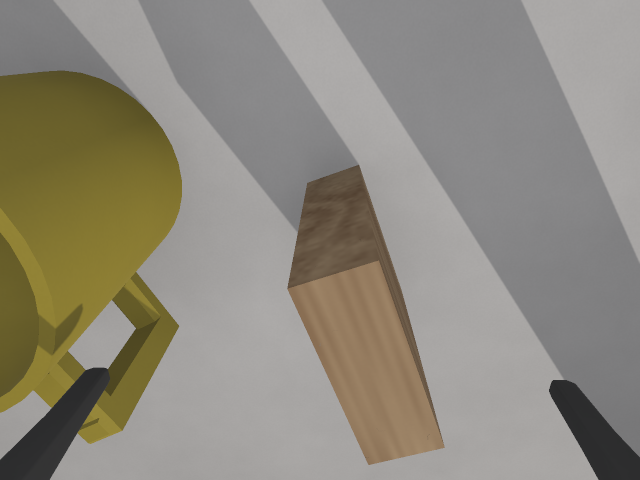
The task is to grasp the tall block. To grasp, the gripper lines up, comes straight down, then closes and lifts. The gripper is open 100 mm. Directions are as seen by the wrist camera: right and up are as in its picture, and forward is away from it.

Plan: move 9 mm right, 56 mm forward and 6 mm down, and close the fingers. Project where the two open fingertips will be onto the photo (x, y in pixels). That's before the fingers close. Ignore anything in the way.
(209, 343) and (491, 350)

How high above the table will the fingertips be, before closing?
35 mm

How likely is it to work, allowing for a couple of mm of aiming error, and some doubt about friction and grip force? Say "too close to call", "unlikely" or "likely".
too close to call
